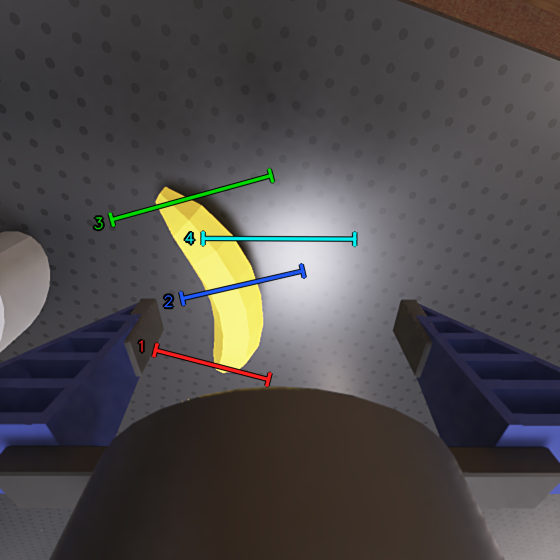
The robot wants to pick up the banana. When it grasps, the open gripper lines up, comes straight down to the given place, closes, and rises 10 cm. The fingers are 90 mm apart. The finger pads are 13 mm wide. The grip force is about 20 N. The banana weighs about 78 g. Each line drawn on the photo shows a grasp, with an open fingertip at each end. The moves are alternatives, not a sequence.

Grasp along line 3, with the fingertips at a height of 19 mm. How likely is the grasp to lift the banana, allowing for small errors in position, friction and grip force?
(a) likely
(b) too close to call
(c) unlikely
c

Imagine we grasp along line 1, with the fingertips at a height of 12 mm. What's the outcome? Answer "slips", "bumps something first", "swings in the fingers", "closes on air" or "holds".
slips
